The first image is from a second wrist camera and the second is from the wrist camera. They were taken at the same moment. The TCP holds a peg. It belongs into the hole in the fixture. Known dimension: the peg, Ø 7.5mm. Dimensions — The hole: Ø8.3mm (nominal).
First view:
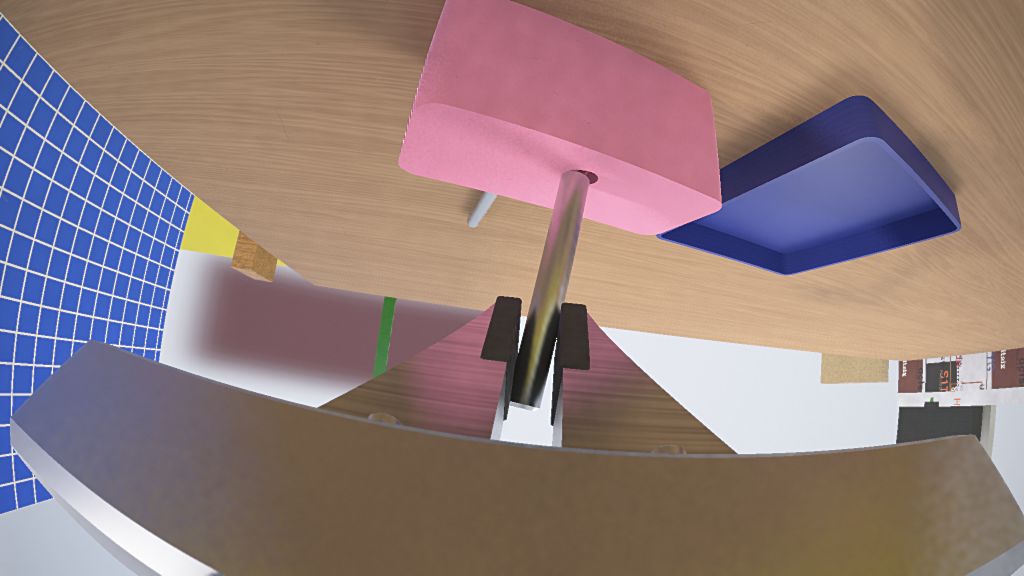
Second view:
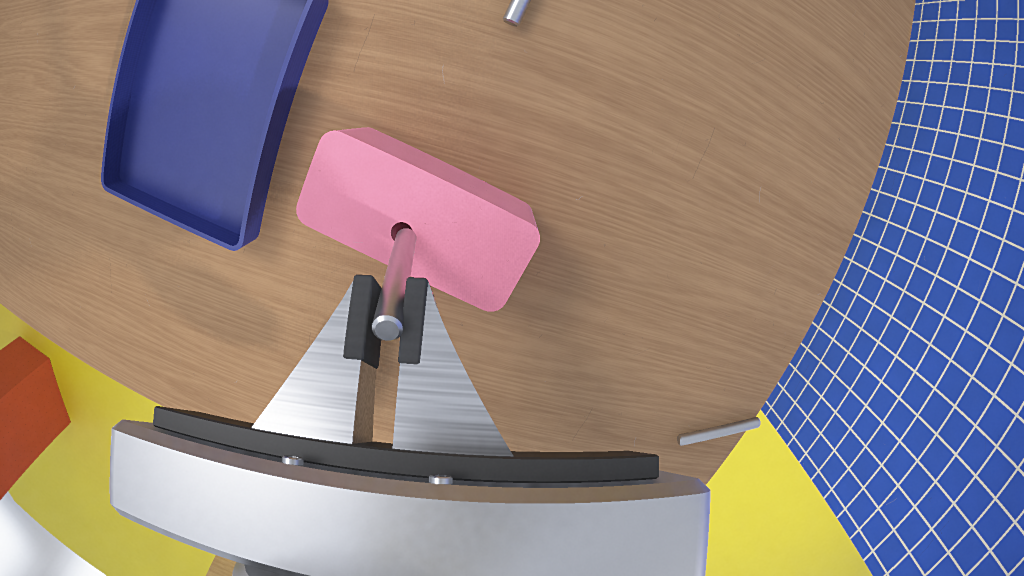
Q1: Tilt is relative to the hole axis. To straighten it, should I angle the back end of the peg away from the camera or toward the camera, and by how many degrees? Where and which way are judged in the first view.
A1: Away from the camera, 6 degrees
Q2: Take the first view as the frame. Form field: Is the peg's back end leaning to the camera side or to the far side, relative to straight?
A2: The back end leans 6° to the camera side.
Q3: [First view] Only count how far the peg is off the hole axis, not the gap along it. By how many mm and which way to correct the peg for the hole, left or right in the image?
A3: 1.7 mm right
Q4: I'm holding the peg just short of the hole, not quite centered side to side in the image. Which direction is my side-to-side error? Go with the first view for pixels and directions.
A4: Leftward.
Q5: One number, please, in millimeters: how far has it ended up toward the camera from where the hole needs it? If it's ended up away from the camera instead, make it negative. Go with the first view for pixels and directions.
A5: +1.4 mm
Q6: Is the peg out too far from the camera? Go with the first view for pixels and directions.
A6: No
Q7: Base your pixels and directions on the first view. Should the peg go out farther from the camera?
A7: Yes
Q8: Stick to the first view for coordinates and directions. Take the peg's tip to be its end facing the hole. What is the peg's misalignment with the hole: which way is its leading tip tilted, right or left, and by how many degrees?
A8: Right, 7 degrees
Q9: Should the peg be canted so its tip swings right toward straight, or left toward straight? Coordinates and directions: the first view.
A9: Left
